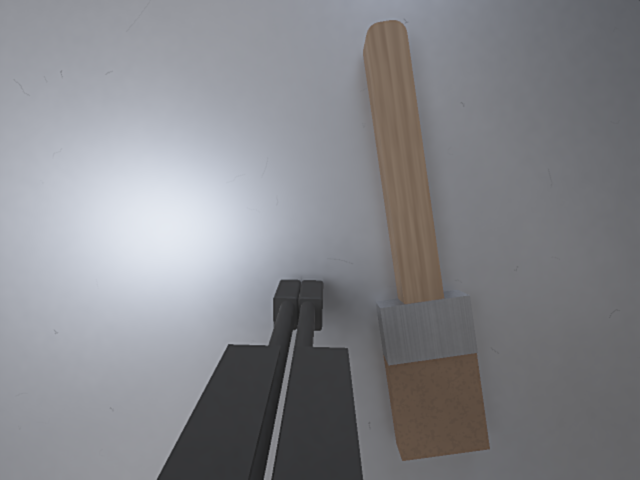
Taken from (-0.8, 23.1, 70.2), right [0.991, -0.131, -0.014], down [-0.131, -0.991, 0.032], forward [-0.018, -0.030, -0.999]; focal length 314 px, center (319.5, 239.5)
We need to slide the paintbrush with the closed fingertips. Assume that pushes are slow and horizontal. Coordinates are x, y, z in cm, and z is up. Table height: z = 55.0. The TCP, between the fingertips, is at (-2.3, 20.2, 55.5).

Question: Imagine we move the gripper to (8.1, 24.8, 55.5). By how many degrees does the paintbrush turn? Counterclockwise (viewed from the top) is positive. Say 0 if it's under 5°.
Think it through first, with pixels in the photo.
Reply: The push goes from (301, 294) to (512, 167).
In the photo, it goes mostly right.
The center of mass is at (417, 280).
The push's line passes above the center of mass.
Pushing right, above the center of mass, turns it clockwise.
Answer: -37

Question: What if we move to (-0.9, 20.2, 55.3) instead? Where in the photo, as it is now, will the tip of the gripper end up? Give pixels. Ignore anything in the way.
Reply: (331, 289)
